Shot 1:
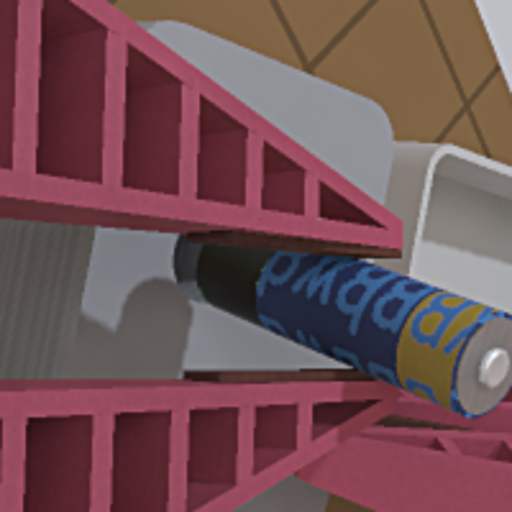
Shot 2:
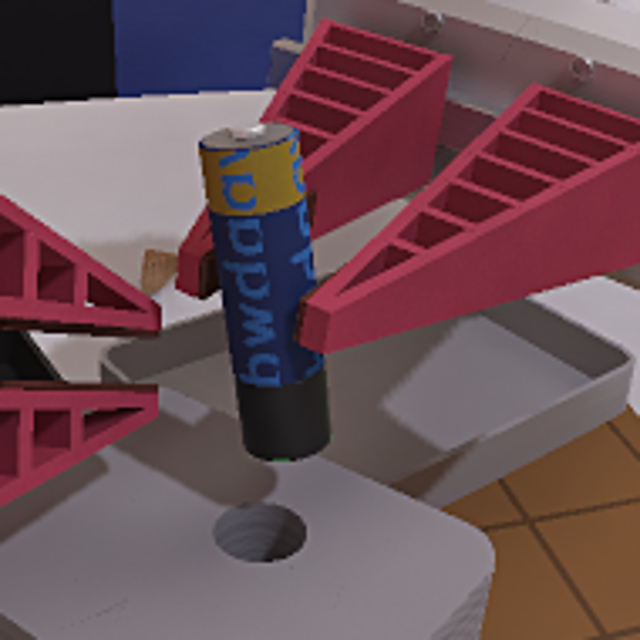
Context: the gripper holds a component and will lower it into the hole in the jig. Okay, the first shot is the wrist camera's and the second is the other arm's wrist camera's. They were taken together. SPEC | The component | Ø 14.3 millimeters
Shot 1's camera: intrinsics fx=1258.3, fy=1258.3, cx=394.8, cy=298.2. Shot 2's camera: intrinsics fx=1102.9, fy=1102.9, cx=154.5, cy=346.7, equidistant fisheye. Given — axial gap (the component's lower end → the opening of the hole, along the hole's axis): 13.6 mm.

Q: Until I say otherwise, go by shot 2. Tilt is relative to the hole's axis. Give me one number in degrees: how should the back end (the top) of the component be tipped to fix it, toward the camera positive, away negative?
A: +4°
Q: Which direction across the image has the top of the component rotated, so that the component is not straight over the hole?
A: Left
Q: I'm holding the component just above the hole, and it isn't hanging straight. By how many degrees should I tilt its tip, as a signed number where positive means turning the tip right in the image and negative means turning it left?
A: -8°
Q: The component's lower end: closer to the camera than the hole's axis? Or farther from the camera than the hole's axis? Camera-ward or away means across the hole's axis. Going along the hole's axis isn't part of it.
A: farther
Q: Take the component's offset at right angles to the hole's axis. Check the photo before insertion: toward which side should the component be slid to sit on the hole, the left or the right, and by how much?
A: The left, 4.0 mm
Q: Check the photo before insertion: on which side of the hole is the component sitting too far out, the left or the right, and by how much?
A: The right, 4.0 mm
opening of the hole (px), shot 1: (209, 257)
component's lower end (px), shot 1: (231, 263)
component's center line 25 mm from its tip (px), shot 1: (349, 310)
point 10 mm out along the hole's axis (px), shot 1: (252, 264)
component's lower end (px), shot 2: (287, 440)
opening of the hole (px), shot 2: (259, 531)
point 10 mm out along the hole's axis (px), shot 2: (261, 482)
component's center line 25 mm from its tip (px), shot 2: (269, 296)
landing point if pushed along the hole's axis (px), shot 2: (285, 507)
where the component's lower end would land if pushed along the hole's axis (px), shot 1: (173, 253)
